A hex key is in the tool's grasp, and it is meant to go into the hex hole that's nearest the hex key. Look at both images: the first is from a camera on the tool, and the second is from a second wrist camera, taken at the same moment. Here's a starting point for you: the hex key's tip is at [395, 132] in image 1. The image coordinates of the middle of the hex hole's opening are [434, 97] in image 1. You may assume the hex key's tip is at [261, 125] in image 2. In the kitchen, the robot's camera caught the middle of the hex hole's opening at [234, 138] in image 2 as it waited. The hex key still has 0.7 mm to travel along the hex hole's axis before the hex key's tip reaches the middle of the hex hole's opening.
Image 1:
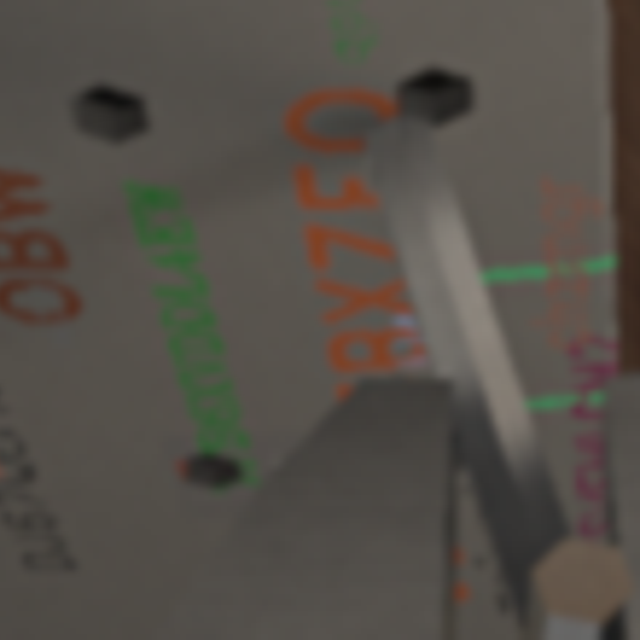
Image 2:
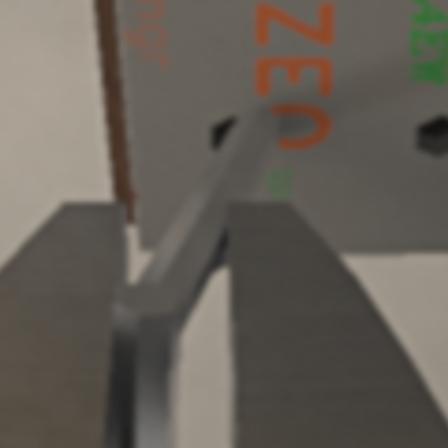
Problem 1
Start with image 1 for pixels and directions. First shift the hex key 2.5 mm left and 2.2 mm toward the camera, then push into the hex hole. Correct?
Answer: Not yet. That move goes the wrong way. Tilt the hex key's tail end 10° left and 12° toward the camera, pivoting on its leading end. Roll it 2° counterclockwise, as seen from its tail end. Shift the hex key 2.5 mm right and 2.2 mm toward the camera. Then slide it straight in.
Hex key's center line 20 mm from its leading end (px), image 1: [487, 417]
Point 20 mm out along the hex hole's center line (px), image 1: [461, 352]
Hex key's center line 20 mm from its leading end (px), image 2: [205, 226]
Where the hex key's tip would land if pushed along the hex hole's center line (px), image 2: [261, 121]
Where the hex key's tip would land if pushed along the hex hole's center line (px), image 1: [394, 125]
